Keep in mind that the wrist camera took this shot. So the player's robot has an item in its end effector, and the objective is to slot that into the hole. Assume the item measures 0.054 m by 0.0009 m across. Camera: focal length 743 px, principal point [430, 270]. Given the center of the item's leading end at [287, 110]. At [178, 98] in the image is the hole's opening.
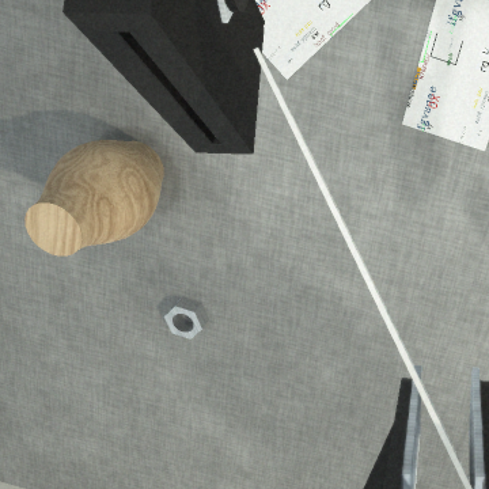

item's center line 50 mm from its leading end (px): [389, 321]
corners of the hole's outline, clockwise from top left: [117, 33], [129, 33], [220, 144], [212, 144]
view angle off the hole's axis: 68°
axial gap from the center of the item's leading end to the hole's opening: 2 mm
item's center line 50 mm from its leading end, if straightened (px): [268, 347]
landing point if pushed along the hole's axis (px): [288, 100]

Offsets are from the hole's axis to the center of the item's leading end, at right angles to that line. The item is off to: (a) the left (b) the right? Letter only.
b

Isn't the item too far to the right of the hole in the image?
Yes

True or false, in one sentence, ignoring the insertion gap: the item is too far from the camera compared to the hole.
False, it is not too far from the camera.

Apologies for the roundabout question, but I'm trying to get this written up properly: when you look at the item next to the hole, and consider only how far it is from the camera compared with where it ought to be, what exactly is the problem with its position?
It's too close to the camera

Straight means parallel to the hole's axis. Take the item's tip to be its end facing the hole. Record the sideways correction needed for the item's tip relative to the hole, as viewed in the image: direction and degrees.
Right, 27°

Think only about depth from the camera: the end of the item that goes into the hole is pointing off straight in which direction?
Away from the camera

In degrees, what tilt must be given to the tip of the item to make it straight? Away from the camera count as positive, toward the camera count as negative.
-10°
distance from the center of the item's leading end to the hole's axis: 24 mm
